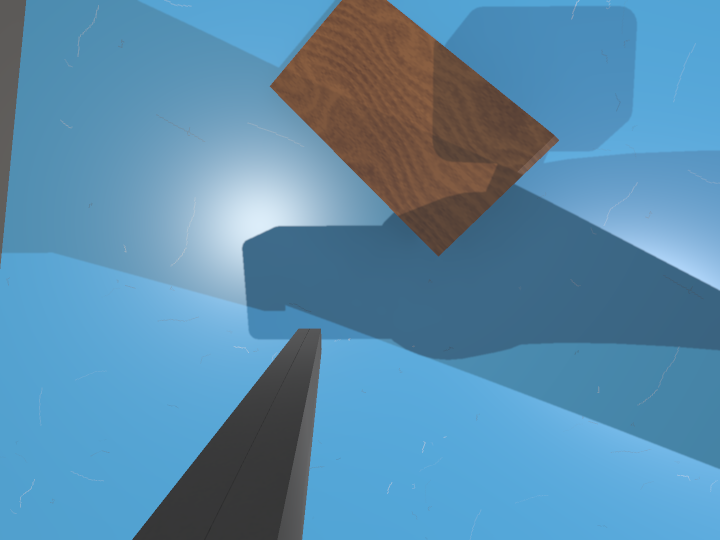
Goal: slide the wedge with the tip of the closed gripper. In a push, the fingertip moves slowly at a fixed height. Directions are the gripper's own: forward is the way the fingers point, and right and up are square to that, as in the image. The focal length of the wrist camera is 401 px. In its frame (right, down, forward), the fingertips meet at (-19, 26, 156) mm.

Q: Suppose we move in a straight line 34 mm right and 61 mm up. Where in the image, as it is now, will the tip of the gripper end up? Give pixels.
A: (401, 176)

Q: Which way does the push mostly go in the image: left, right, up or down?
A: up

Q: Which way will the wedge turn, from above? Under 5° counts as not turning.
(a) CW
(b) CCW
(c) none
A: c
